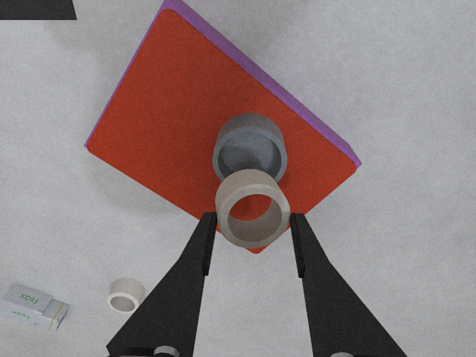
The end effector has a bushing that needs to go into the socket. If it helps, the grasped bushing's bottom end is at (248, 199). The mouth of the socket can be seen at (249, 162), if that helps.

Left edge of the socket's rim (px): (217, 161)
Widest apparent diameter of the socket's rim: 64 px
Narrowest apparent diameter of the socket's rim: 56 px
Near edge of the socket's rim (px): (250, 132)
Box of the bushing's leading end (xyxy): [215, 169, 279, 227]
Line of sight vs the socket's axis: 27.7 deg
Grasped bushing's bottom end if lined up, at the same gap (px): (248, 181)
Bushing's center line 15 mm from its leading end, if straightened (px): (247, 220)
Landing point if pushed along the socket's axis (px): (248, 179)

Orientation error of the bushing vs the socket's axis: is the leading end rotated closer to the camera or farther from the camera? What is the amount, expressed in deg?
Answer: Farther, 8.5 deg

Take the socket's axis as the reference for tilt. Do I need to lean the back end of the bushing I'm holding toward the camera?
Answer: No.

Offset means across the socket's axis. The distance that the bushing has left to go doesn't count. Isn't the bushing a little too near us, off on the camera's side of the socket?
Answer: No

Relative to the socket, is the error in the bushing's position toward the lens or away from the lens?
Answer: Away from the lens

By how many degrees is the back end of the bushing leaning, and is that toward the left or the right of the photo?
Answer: 10.2°, toward the right.
